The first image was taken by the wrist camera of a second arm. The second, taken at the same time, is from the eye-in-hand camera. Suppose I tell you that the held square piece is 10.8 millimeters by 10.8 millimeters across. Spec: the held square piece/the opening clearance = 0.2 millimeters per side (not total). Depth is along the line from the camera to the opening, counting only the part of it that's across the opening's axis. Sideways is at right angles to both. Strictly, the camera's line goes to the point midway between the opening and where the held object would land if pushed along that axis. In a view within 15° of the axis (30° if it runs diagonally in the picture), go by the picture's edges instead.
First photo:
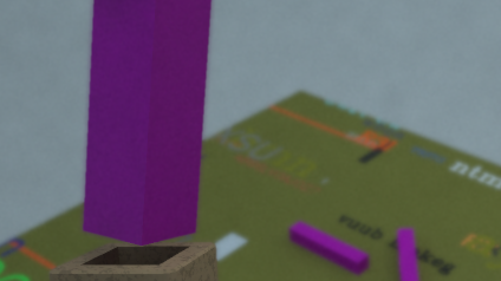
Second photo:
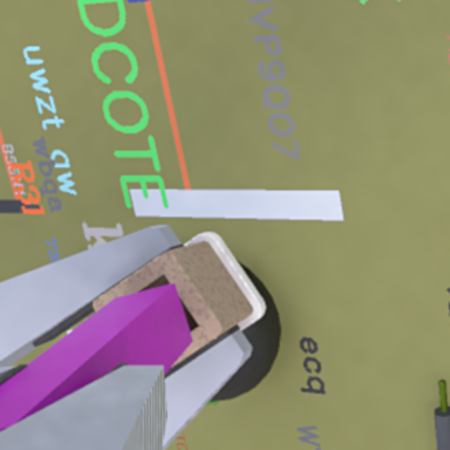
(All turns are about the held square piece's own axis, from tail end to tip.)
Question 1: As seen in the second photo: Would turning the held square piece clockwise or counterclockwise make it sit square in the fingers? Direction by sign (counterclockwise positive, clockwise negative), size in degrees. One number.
-12.9
